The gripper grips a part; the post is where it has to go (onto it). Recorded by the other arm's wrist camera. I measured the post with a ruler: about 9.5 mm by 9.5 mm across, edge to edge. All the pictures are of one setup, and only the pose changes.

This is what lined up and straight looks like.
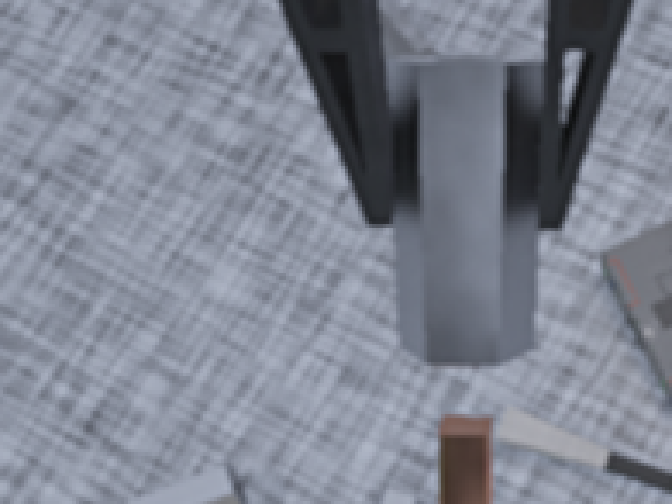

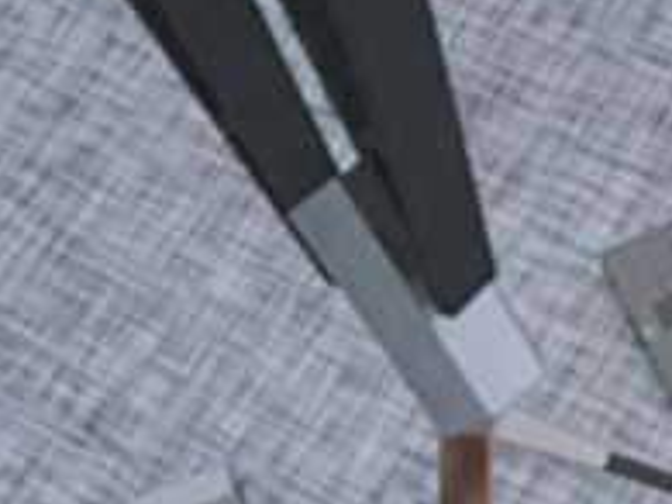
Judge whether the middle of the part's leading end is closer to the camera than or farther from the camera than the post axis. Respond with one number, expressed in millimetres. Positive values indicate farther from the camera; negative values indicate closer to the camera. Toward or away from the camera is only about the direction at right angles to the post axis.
-1.5
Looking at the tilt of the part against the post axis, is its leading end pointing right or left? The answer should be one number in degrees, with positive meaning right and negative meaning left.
33.5
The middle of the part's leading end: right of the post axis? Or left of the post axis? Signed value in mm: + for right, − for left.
4.7
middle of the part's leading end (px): (493, 396)

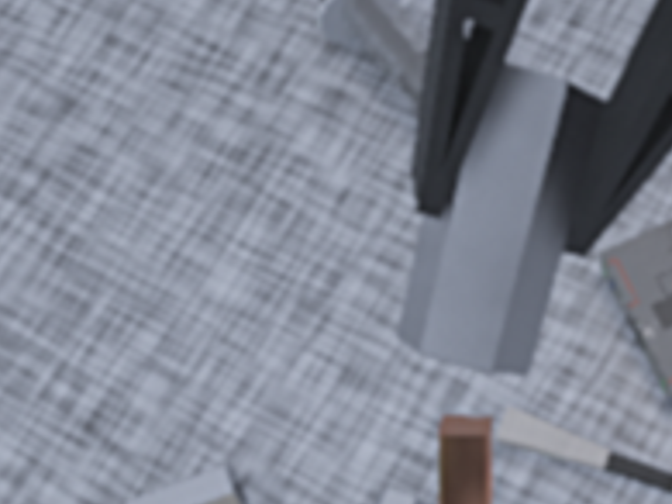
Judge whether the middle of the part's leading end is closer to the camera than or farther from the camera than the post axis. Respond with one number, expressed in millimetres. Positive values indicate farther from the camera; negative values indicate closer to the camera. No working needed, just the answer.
-1.5
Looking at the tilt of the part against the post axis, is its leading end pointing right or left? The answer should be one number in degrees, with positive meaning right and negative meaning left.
-14.4
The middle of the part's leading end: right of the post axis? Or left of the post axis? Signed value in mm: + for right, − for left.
-0.7
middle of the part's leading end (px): (462, 357)

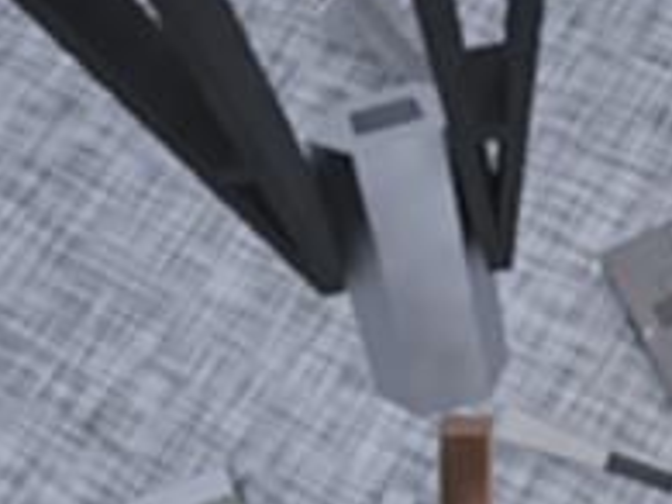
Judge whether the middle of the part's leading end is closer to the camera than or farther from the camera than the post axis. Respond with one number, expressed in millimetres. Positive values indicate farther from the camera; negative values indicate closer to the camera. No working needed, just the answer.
-2.7
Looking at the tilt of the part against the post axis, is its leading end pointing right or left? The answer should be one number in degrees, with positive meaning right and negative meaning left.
10.2
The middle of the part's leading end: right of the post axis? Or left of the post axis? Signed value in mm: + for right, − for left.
-3.8
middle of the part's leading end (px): (443, 378)

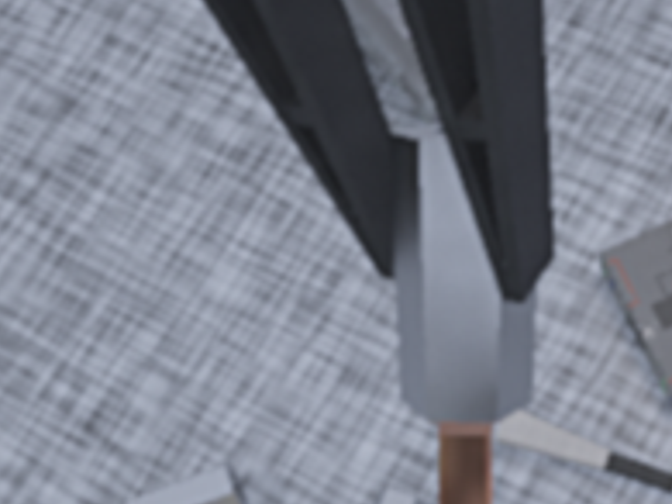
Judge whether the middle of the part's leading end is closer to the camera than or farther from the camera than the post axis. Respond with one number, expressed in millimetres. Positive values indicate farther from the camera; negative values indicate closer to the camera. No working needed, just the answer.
-0.1
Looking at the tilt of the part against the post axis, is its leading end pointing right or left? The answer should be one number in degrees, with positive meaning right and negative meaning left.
0.0
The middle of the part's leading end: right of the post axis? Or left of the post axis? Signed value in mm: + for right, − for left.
0.0
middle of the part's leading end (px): (465, 402)

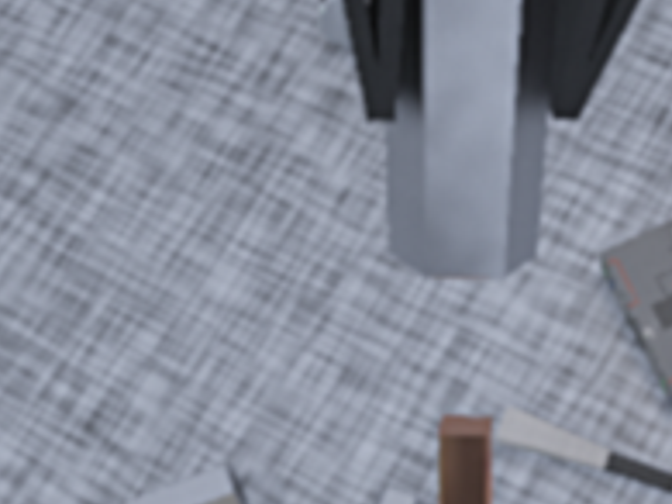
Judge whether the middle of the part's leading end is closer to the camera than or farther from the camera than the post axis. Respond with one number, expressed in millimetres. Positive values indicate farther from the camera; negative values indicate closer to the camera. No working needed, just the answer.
-4.9
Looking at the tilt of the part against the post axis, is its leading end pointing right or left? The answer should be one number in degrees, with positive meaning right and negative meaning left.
-1.6
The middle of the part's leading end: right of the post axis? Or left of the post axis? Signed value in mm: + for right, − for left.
-0.5
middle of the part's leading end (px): (462, 256)

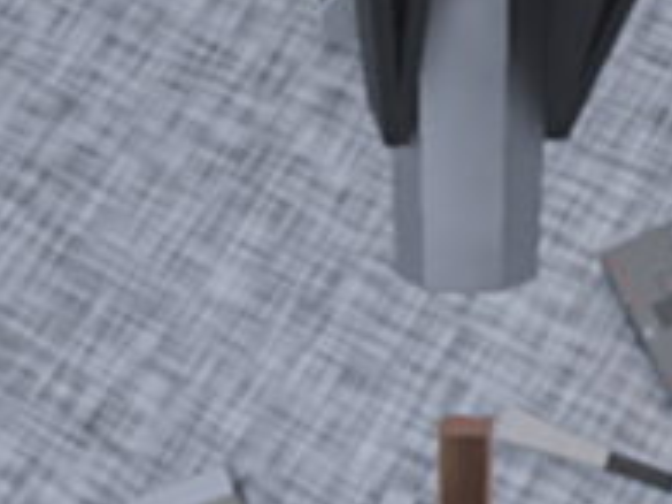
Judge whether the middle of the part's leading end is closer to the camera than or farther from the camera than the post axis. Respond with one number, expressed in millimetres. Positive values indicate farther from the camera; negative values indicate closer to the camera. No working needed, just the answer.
-0.1
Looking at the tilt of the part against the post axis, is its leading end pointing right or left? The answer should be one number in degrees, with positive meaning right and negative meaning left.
0.0
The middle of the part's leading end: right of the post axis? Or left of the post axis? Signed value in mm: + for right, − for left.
0.1
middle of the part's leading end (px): (466, 277)

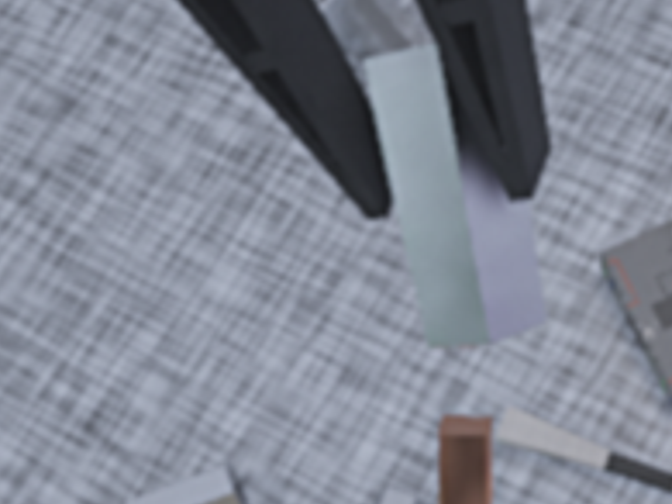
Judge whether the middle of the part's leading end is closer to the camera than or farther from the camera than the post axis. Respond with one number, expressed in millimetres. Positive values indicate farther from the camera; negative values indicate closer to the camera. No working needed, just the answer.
3.8
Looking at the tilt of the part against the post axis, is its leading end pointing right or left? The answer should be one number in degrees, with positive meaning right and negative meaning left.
11.5
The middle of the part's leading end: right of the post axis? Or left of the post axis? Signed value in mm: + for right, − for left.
3.1
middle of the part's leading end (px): (484, 327)
